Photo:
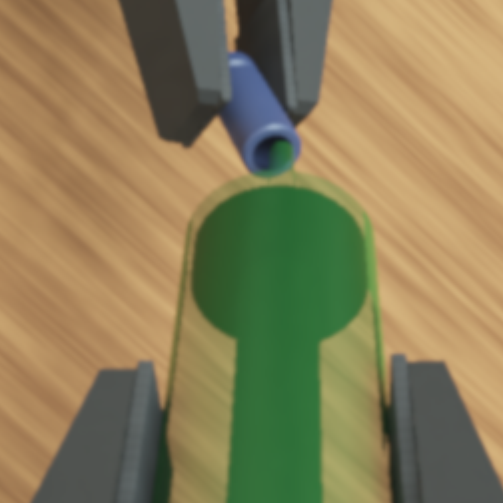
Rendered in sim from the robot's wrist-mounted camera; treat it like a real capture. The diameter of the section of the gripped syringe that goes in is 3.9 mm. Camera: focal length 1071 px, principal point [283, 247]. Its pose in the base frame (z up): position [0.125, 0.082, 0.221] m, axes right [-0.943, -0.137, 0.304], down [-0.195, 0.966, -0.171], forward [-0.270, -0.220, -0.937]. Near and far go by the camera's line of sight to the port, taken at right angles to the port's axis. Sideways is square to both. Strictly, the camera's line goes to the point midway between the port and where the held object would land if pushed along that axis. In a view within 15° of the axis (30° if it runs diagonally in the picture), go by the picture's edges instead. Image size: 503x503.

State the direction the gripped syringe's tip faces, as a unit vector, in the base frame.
[-0.09, -0.80, -0.60]
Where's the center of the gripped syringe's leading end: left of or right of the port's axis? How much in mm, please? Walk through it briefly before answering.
Tip at [282, 150], port at [272, 153]
Gap along the axis ≈ 0.7 mm
Pushed straight in, it lands at [280, 148]
Its miss has a component of 9.5 px right
Scale that way ≈ 7.25 px/mm
Offset = 9.5 / 7.25 = 1.3 mm
So: Right, 1.3 mm
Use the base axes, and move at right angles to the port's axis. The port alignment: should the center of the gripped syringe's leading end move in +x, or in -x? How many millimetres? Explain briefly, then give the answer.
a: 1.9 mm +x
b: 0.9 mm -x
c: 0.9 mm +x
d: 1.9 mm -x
Move right ≈ -1.3 mm, along [-0.70, -0.60, 0.39]
Move away from the camera ≈ 0.0 mm, along [-0.68, 0.41, -0.60]
x: -1.3 × -0.7 + 0.0 × -0.68 = 0.9 mm
So: c
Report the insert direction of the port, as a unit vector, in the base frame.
[0.20, -0.69, -0.70]
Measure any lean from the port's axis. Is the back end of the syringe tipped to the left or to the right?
left
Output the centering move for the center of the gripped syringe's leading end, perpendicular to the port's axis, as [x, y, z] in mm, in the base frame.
[0.9, 0.8, -0.5]
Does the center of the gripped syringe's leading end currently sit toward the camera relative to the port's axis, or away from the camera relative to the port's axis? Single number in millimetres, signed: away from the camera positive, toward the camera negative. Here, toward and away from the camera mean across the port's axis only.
0.0
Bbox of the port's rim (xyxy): [252, 134, 293, 171]
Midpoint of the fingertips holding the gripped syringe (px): [276, 413]
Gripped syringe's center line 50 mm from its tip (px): [276, 435]
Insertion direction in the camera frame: [-0.31, -0.58, 0.75]
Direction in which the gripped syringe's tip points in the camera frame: [0.01, -0.65, 0.76]
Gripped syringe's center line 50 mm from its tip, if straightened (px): [431, 403]
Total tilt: 19°
